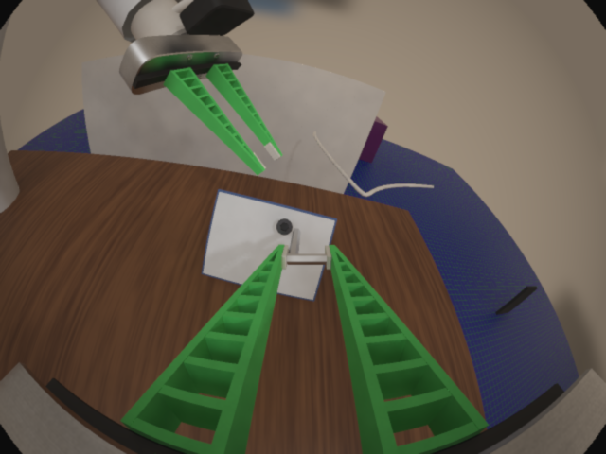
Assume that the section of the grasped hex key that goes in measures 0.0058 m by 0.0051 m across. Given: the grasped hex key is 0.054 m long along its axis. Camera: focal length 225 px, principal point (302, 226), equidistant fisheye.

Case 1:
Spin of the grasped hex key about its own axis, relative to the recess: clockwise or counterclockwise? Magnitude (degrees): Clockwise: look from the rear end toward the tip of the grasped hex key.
Unclear from this view: somewhere between 4 degrees clockwise and 28 degrees counterclockwise. A closer look or another angle would help.
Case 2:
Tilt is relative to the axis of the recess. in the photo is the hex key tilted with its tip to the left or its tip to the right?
right
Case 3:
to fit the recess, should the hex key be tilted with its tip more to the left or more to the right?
left
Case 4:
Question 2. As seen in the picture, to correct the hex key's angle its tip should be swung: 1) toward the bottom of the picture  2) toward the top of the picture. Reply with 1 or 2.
1
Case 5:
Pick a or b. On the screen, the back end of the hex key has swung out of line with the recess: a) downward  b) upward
a
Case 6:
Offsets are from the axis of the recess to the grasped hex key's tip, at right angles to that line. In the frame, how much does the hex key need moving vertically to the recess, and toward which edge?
2.6 mm, toward the top edge
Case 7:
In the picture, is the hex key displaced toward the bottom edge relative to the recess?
Yes
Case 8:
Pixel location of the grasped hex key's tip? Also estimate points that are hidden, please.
(296, 231)
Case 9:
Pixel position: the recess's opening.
(284, 227)
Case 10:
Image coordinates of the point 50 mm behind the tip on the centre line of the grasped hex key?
(292, 258)
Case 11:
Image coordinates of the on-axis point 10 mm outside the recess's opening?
(284, 228)
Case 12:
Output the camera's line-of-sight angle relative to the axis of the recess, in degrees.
5 degrees
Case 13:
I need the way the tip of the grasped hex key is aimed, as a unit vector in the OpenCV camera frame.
[0.02, -0.27, 0.96]
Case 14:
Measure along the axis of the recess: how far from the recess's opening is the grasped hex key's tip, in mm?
Hard to tell from nearly end-on: about 0 to 16 mm. A side view would help.
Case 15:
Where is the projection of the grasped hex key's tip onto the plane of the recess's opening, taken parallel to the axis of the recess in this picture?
(295, 230)
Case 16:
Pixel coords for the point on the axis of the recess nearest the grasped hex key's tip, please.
(284, 228)
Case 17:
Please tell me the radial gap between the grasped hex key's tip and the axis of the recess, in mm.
9.4 mm
